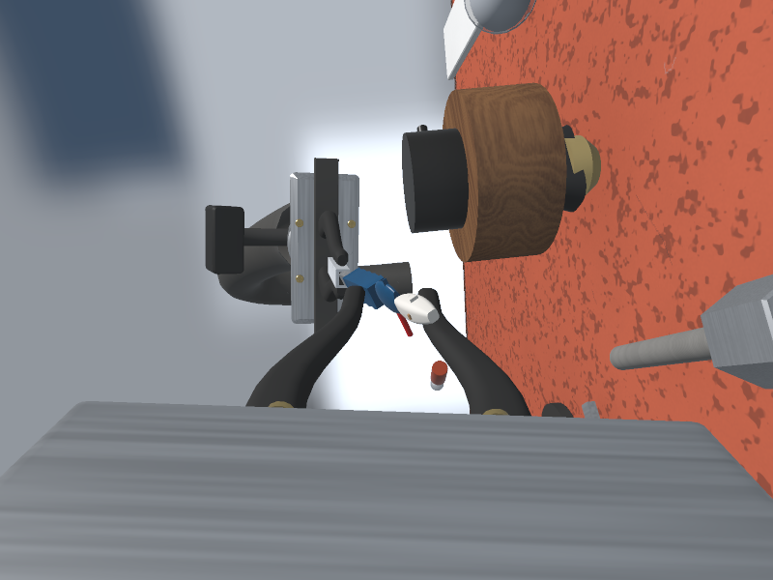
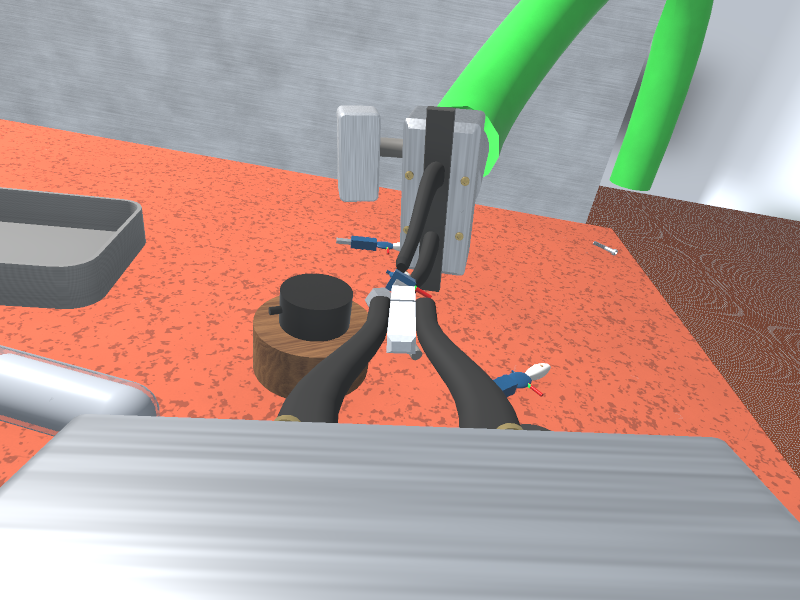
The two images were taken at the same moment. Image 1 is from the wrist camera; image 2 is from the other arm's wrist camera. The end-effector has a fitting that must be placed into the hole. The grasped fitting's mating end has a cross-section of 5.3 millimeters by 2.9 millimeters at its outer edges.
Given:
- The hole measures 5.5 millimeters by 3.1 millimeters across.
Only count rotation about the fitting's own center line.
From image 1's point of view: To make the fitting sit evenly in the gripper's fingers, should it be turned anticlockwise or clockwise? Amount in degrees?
clockwise, 29°

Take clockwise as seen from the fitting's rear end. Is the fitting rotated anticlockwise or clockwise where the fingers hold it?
anticlockwise
